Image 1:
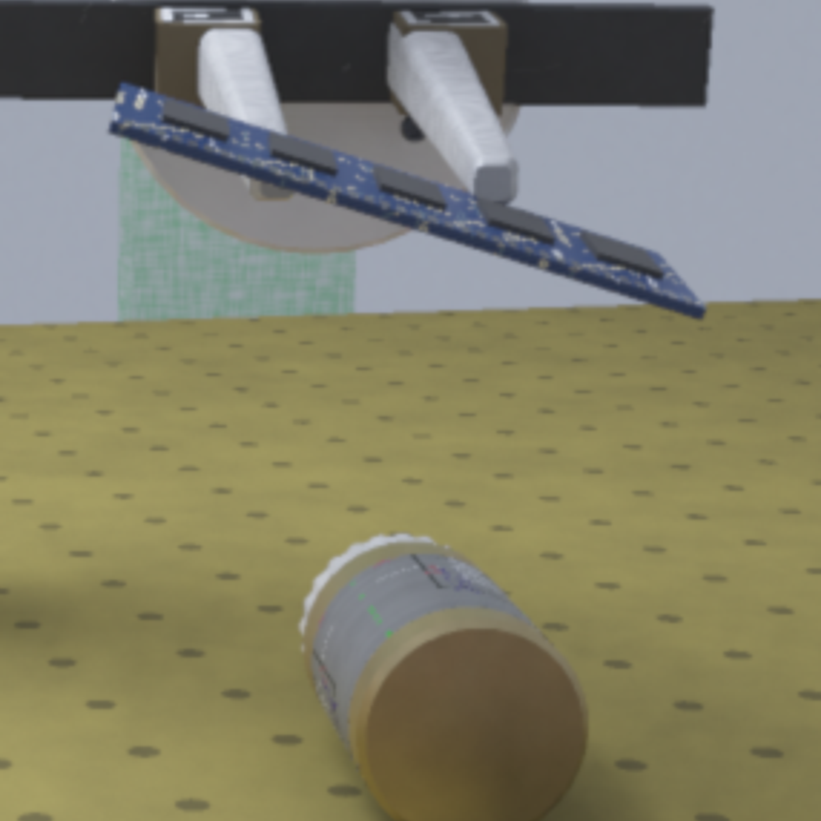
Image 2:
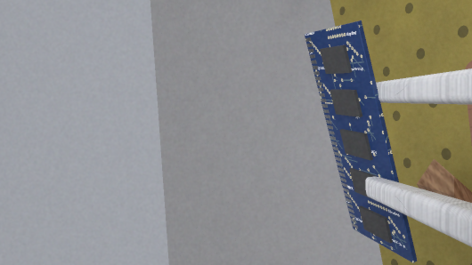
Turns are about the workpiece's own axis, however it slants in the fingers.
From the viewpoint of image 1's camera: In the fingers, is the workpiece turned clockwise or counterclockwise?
Clockwise
